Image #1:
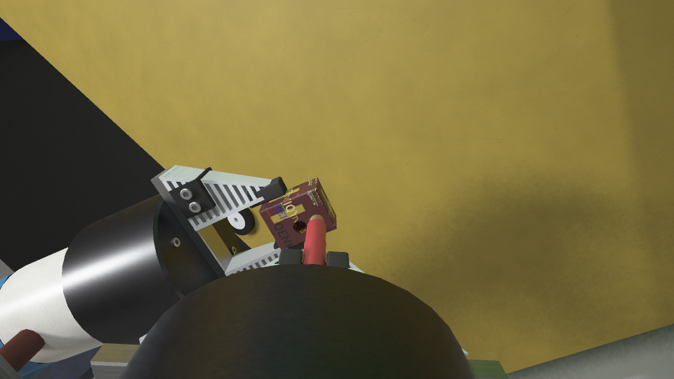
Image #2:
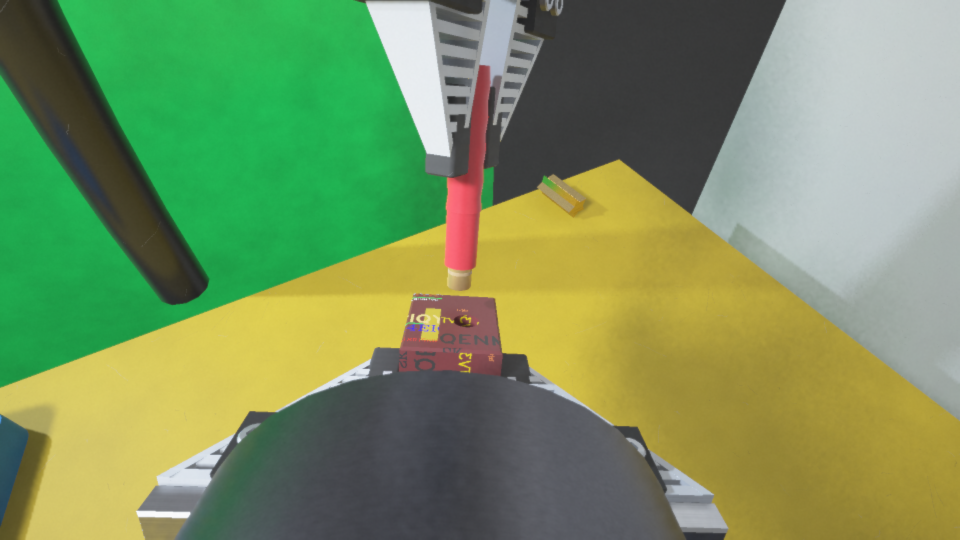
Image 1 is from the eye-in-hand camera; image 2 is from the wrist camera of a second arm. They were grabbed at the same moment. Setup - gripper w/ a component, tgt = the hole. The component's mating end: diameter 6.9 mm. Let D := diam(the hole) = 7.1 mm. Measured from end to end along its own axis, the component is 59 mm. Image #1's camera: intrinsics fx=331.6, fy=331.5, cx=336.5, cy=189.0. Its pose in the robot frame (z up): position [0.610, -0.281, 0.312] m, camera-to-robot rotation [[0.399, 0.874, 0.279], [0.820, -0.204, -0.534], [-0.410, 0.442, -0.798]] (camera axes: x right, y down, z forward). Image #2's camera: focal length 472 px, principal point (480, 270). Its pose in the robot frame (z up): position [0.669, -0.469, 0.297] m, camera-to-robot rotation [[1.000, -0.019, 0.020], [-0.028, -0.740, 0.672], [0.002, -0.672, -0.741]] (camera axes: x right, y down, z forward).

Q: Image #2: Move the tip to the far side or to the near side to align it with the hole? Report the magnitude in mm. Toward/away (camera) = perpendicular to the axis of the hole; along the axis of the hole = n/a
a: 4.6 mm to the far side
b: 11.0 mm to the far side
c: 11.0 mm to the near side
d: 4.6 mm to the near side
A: c
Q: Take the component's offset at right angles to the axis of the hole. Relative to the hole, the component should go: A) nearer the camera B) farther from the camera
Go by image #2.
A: A
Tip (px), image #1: (317, 220)
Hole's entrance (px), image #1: (300, 227)
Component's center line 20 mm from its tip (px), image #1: (315, 241)
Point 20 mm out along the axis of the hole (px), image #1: (296, 248)
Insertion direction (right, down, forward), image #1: [-0.02, -0.38, 0.93]
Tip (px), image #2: (459, 286)
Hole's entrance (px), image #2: (466, 321)
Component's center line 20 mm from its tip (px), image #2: (463, 219)
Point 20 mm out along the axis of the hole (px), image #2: (470, 252)
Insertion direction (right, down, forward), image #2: [-0.07, 0.93, 0.37]
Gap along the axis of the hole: 5.5 mm
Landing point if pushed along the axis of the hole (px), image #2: (458, 303)
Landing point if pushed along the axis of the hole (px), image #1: (317, 215)
